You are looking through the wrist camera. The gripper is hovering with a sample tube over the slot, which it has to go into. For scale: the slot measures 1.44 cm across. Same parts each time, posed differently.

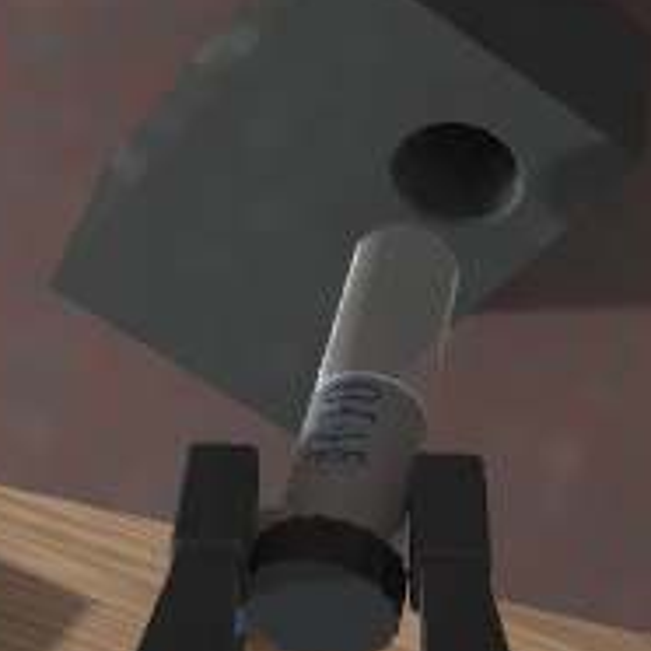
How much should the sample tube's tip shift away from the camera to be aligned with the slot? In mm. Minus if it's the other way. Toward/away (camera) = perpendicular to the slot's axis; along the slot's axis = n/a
-5.7
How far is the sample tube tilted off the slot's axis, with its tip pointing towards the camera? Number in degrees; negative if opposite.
0.0
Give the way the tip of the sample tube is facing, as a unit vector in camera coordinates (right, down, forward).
[0.17, -0.62, 0.76]

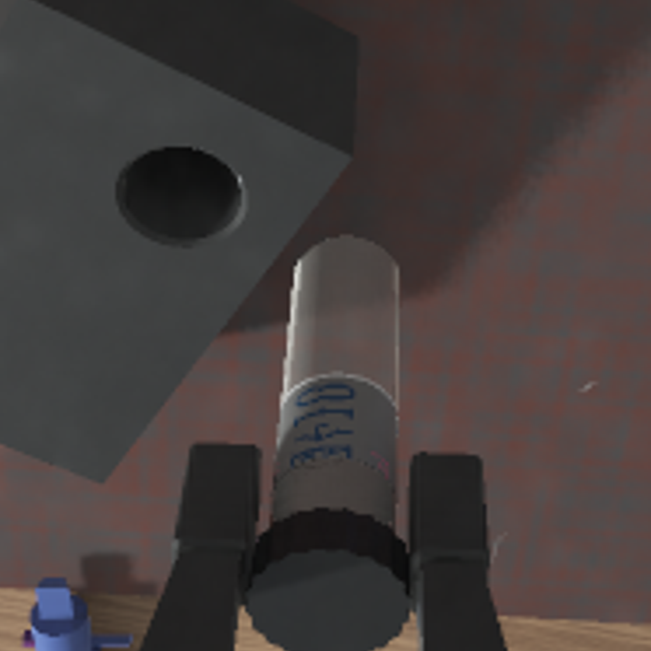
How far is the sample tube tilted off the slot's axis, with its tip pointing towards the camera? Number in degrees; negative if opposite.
-3.5
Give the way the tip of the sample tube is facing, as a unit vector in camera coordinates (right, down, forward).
[0.01, -0.58, 0.82]

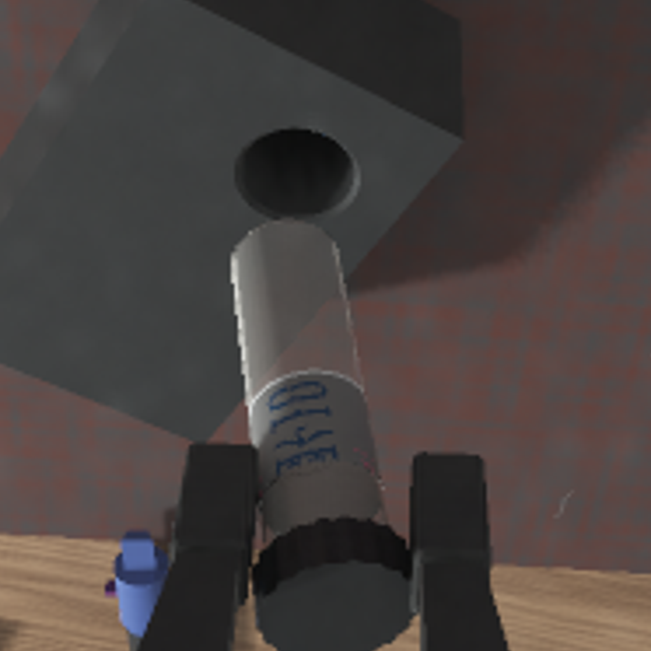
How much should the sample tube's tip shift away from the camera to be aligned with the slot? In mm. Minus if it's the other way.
5.7
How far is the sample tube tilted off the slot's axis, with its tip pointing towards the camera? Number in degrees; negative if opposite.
-1.5
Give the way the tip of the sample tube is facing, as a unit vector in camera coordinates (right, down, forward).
[-0.16, -0.64, 0.75]

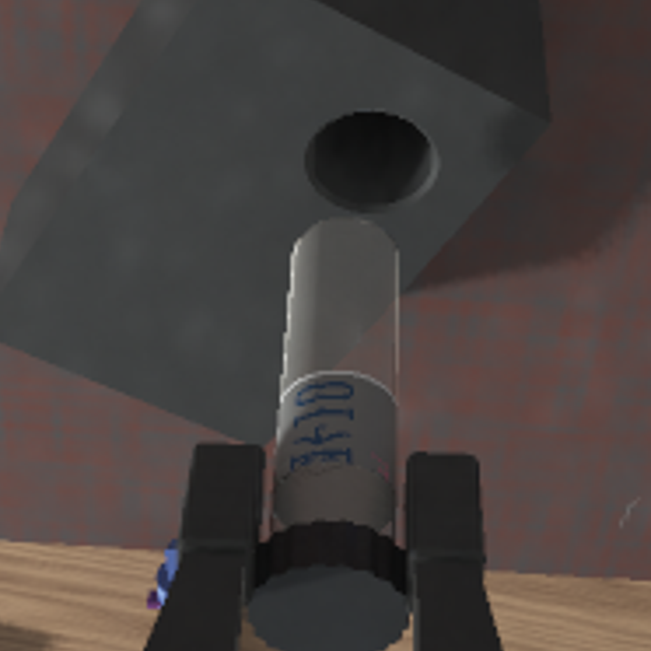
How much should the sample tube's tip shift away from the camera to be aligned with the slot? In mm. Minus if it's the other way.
-4.0
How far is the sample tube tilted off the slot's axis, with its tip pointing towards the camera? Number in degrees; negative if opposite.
0.0
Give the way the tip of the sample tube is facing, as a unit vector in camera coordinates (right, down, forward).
[0.00, -0.65, 0.76]

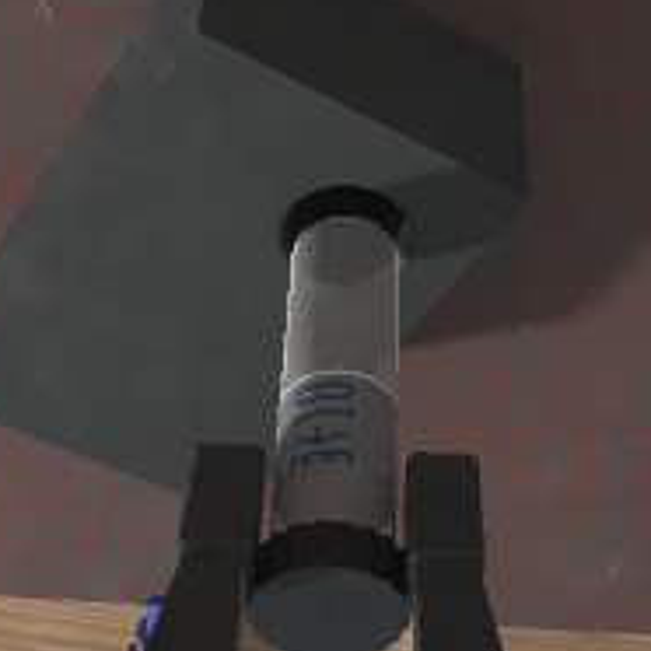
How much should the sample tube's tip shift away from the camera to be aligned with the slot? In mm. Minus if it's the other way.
0.0
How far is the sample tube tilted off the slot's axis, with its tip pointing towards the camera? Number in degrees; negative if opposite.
0.0
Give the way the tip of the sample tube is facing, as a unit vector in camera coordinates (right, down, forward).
[0.00, -0.65, 0.76]
